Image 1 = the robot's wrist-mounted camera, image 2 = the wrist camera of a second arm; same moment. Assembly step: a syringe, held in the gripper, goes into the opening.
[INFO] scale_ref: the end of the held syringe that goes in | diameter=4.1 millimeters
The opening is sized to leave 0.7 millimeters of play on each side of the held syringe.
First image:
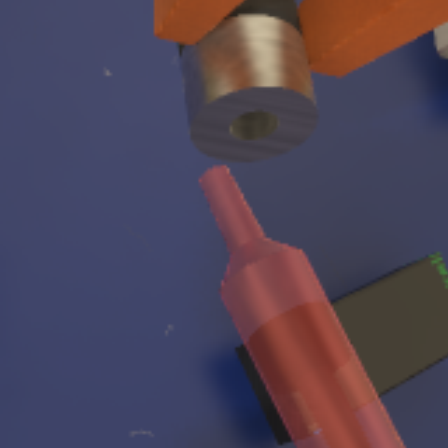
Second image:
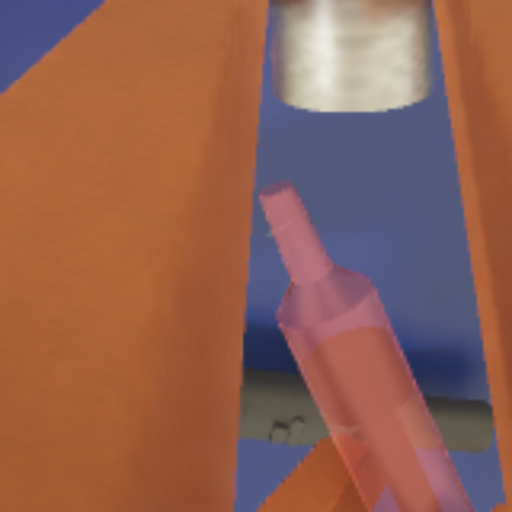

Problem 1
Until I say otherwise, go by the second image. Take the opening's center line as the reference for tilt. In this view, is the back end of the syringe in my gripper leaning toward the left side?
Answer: No
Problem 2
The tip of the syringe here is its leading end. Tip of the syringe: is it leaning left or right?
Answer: Left.
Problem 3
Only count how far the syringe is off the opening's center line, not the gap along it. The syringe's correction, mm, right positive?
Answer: 7 mm
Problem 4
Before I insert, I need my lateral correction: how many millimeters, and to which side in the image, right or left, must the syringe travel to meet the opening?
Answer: 7 mm, right
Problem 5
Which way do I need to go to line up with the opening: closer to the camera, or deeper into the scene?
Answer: Deeper into the scene.
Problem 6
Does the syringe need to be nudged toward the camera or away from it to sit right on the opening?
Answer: Away from it
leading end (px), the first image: (212, 174)
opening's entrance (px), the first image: (254, 125)
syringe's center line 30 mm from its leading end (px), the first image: (340, 427)
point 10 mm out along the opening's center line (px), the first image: (267, 200)
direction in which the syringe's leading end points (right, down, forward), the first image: [-0.47, -0.86, 0.19]
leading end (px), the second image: (275, 188)
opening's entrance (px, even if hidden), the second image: (353, 87)
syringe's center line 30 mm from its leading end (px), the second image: (392, 449)
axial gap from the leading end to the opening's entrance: 9 mm
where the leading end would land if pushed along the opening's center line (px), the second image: (270, 95)
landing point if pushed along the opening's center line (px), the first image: (202, 105)
